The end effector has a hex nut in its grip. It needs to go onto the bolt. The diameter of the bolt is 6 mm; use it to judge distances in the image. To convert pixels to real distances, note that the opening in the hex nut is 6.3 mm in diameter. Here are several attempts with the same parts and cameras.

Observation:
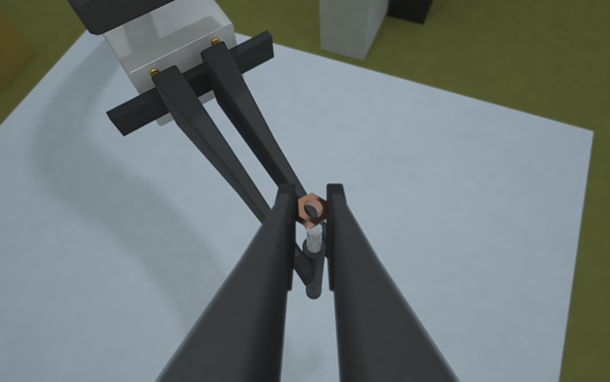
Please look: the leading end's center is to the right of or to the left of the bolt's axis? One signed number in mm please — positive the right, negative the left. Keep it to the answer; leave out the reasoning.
-1.9

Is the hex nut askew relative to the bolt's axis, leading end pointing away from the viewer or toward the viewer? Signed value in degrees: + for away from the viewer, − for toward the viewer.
0

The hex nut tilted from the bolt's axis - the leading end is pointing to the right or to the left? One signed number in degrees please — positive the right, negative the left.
-17

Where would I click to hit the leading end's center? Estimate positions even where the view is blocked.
(308, 213)

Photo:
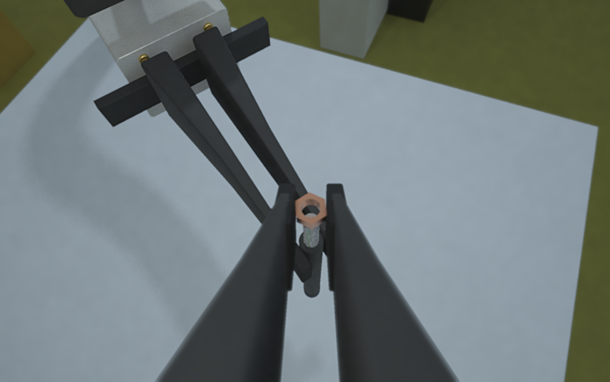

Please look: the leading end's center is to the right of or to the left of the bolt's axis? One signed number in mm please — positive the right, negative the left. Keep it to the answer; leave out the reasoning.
0.0

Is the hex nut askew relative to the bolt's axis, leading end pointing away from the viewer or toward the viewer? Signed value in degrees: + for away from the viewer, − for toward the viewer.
0

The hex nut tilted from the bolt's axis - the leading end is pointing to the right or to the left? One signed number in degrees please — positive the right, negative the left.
0

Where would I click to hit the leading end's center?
(310, 213)
